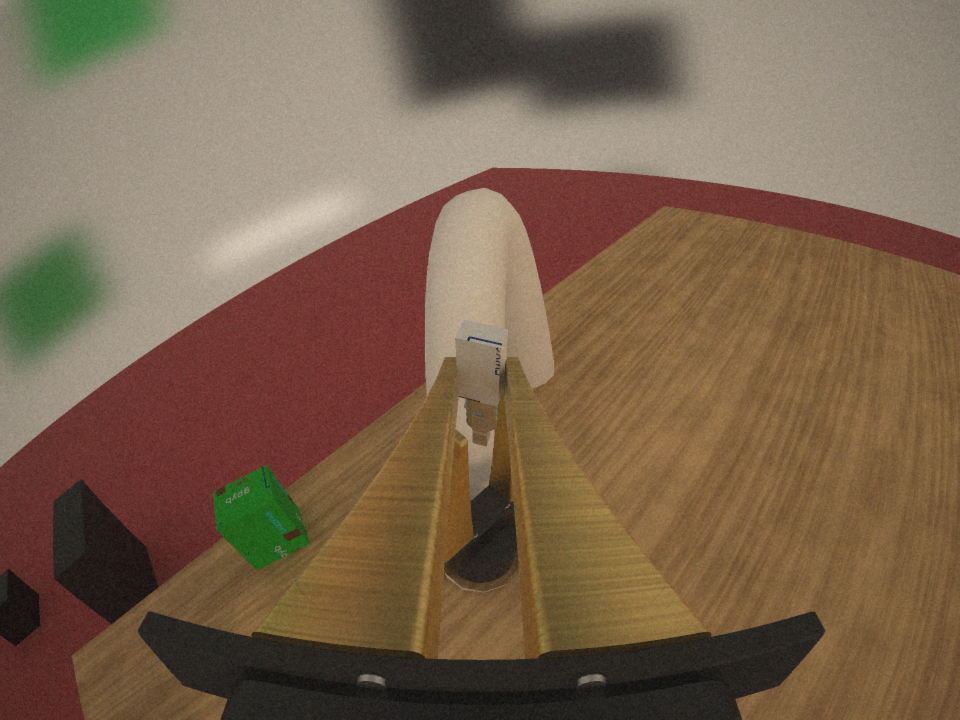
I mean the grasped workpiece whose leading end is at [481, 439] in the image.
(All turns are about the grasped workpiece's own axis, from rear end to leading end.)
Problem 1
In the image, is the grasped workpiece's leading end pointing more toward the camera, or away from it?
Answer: away
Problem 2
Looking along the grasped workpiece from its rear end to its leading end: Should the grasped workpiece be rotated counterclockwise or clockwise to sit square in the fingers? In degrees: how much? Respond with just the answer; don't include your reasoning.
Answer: counterclockwise, 17 deg
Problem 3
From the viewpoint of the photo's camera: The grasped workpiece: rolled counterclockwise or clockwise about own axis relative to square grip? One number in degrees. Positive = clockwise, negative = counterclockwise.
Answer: 17
